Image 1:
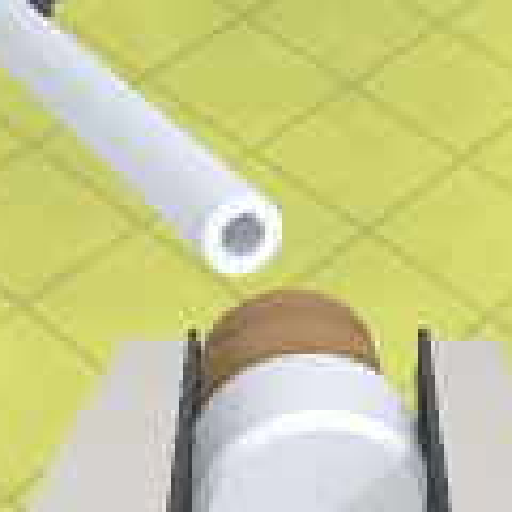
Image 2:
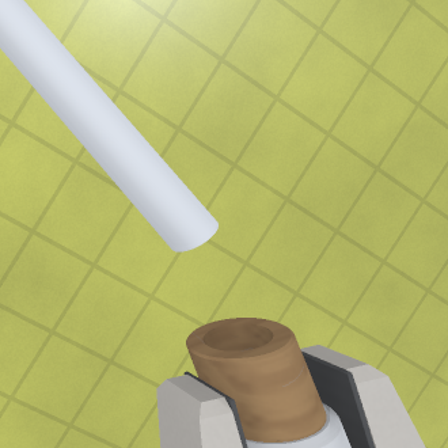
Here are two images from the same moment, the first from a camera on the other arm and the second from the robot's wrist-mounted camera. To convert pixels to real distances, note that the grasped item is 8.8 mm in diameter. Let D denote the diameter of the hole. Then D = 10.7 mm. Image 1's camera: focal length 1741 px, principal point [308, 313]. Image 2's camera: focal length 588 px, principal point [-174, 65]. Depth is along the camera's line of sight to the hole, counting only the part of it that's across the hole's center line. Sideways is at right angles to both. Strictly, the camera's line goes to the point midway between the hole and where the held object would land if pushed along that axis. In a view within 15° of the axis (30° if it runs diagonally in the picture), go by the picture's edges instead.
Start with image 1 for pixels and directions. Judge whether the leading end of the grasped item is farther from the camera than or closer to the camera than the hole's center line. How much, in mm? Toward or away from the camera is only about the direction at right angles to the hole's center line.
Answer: closer, 4.0 mm
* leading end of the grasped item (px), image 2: [194, 235]
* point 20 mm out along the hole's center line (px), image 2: [193, 225]
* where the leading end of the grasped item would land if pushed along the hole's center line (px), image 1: [258, 332]

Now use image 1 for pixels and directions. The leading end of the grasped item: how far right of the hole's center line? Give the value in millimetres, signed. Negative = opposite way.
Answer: -2.1

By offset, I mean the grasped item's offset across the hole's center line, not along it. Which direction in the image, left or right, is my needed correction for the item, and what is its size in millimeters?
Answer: Right, 2.1 mm
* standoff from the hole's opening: 19.5 mm
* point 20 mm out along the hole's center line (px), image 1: [268, 264]

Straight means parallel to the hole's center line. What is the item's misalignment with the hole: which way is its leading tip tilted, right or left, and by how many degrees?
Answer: Right, 20 degrees

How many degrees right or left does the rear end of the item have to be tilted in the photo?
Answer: 20° right.
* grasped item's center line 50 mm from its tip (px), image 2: [4, 15]
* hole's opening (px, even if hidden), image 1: [287, 365]
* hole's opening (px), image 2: [237, 336]
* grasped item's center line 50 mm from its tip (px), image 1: [75, 88]
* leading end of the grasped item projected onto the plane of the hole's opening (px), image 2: [238, 348]
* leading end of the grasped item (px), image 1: [242, 235]
